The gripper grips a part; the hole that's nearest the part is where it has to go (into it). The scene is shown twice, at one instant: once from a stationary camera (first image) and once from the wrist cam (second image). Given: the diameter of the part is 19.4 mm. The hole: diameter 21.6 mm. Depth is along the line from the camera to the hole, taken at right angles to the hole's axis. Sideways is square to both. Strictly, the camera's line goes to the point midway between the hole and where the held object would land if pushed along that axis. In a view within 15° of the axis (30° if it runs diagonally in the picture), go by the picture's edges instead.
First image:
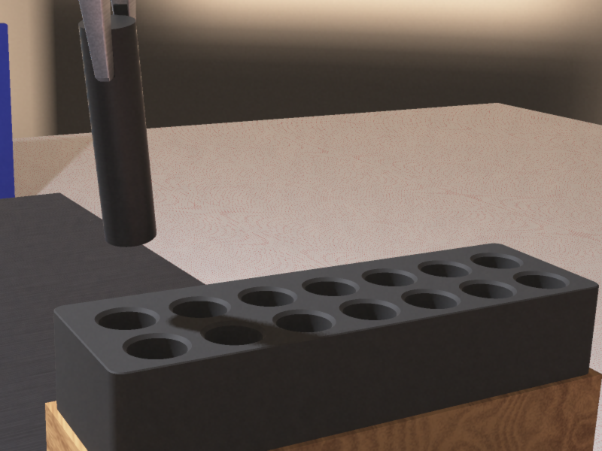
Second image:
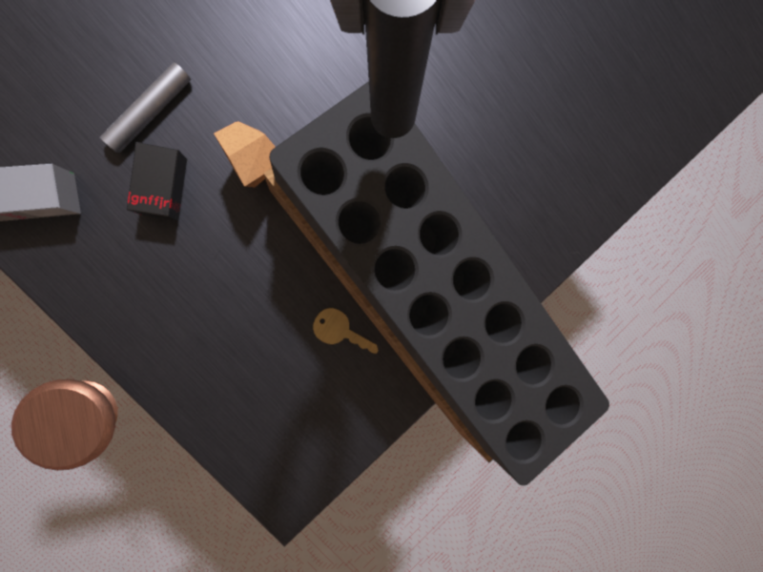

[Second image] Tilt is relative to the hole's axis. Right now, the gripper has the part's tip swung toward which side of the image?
Right
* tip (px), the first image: (130, 235)
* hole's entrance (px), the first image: (127, 318)
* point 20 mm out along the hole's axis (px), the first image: (126, 268)
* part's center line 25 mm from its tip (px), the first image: (124, 174)
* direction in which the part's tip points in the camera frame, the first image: [0.03, 0.90, 0.44]
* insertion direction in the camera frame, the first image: [-0.03, 0.96, 0.27]
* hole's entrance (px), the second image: (370, 137)
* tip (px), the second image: (393, 115)
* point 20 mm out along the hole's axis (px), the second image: (377, 123)
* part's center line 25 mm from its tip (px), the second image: (395, 88)
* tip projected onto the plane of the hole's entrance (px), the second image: (379, 138)
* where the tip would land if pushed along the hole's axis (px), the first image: (131, 313)
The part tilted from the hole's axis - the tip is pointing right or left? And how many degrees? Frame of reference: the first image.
5.1° right
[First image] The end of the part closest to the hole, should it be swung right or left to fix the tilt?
It should be swung left.
